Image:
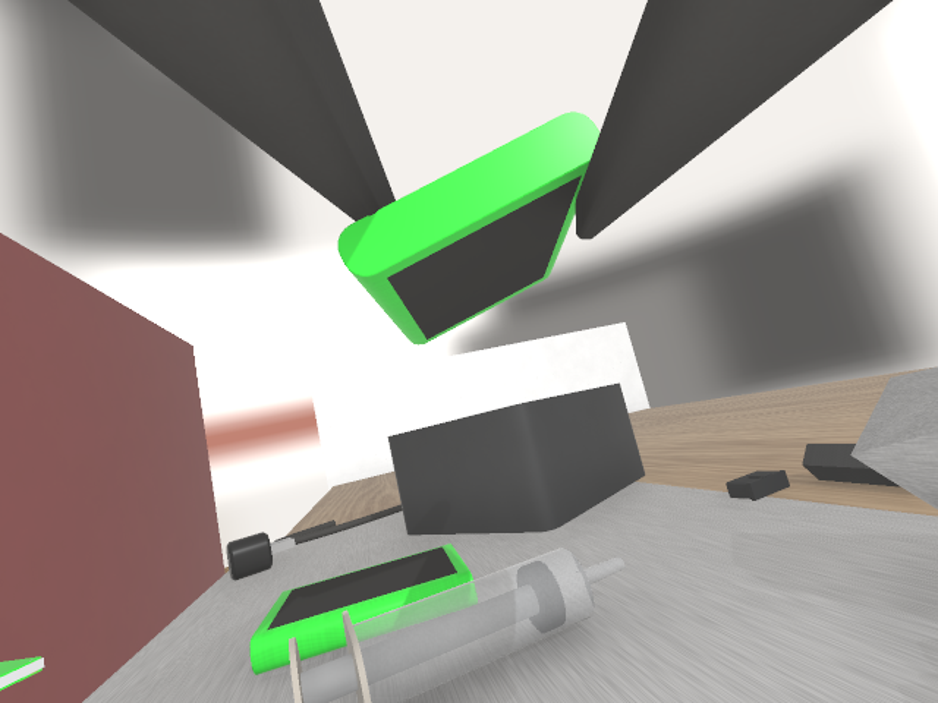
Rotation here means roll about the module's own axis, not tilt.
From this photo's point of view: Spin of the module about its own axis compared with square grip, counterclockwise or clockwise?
Counterclockwise
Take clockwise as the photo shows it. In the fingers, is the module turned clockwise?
No
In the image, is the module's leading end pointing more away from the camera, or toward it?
Away
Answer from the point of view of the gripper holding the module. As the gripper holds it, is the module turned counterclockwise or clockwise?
Counterclockwise
